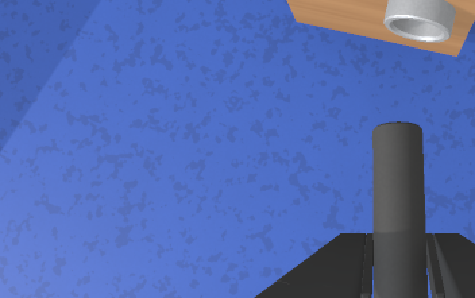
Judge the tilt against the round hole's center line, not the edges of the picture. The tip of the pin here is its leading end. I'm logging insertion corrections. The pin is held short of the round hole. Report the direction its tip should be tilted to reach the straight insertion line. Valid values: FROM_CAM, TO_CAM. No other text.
TO_CAM
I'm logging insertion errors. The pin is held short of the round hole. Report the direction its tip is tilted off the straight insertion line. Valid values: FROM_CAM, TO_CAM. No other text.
FROM_CAM
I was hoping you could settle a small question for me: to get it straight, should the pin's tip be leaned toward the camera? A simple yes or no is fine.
Yes
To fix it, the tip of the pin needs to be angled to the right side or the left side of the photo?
It needs to be angled to the right side.
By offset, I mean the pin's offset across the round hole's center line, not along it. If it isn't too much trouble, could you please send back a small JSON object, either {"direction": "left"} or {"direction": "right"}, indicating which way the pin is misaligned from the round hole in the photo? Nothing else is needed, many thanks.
{"direction": "right"}
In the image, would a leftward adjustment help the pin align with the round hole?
Yes
